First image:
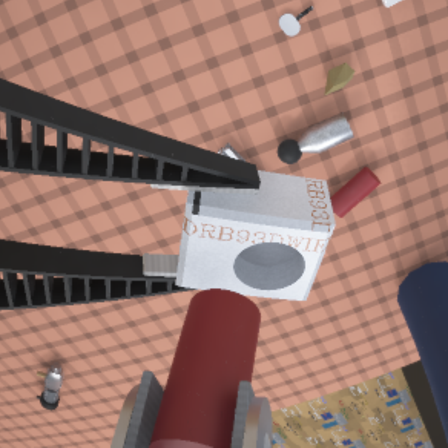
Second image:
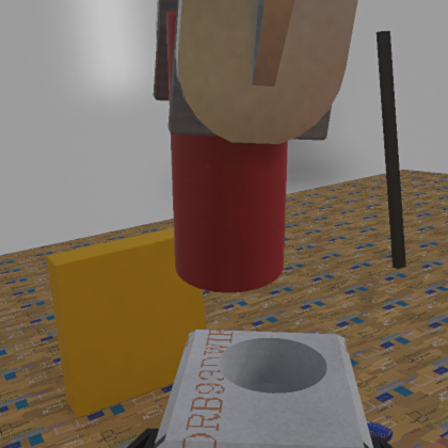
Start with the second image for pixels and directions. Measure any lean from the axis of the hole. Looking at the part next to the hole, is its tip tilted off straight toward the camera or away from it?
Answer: Its tip is tilted off away from the camera.
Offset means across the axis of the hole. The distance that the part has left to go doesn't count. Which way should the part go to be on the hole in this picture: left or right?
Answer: right
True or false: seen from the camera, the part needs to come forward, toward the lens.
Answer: False
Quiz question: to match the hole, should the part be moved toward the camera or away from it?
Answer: Away from it
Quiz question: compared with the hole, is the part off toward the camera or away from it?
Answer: Toward it
